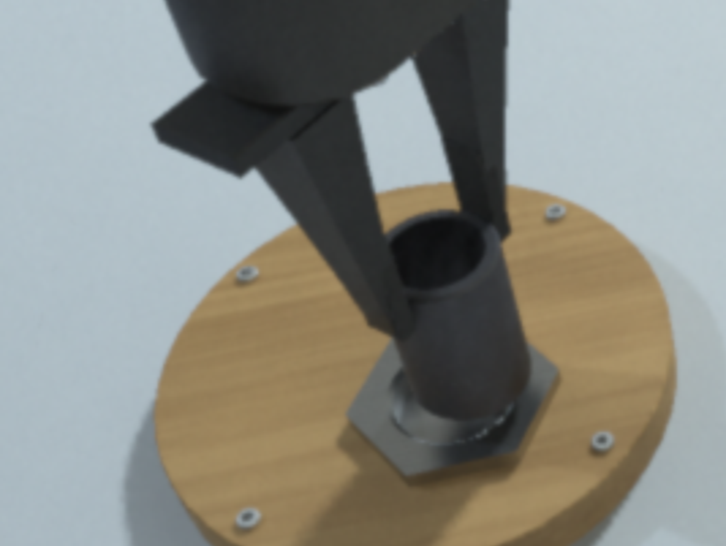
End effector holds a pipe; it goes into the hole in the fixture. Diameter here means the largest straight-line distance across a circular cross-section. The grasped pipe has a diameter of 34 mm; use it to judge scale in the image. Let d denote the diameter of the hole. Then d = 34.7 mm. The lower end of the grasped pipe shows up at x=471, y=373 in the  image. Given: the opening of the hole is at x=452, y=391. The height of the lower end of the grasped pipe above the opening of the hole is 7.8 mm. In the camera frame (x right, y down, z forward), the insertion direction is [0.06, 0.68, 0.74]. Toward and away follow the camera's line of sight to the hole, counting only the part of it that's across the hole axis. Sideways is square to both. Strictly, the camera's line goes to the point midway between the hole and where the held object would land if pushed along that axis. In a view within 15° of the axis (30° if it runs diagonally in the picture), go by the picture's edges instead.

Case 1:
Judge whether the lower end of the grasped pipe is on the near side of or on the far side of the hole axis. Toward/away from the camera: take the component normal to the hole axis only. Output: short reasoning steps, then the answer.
Leading end at x=471, y=373, hole at x=452, y=391
Gap along the axis ≈ 7.8 mm
Pushed straight in, it lands at x=476, y=390
Its miss has a component of 6.8 px to the near side
Scale that way ≈ 2.63 px/mm
Offset = 6.8 / 2.63 = 2.6 mm
Answer: Near side
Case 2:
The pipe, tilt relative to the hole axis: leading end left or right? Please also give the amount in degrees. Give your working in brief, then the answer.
Leading end at x=471, y=373
30 mm back along its center line: x=449, y=300
If it were straight, that would be at x=449, y=300
The difference has a component of 0.0 px left
At about 3.84 px/mm, that's 0.0 / 3.84 = 0.0 mm
Its top leans asin(0.0 / 30) = 0° that way
Answer: 0 degrees
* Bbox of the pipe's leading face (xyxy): [410, 328, 531, 420]
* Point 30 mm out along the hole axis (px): x=429, y=320
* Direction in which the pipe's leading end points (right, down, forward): [0.06, 0.68, 0.74]
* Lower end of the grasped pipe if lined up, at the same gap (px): x=447, y=373
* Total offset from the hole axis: 6.9 mm
